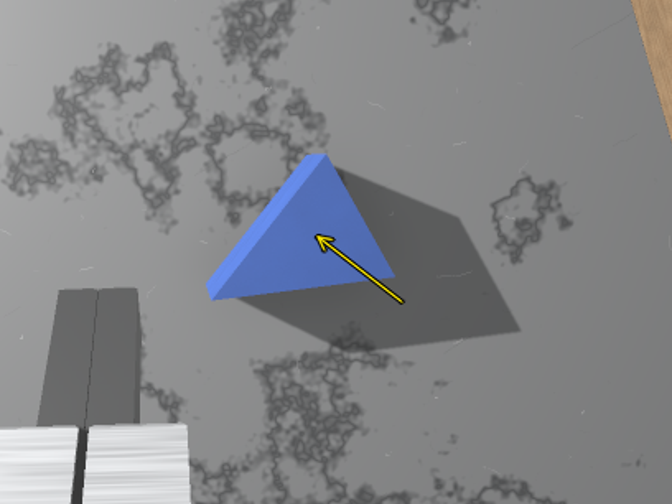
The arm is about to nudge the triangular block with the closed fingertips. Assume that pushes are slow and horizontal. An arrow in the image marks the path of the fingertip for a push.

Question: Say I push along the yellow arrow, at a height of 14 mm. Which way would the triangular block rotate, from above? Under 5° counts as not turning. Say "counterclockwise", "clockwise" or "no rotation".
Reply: counterclockwise
